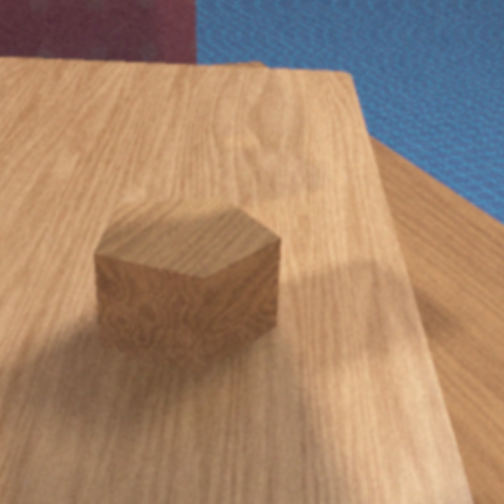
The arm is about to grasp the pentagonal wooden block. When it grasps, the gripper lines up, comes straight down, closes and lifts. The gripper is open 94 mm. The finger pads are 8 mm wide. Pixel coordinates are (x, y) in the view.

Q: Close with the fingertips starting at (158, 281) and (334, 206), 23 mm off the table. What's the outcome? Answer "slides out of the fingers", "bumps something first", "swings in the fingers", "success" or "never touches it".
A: bumps something first
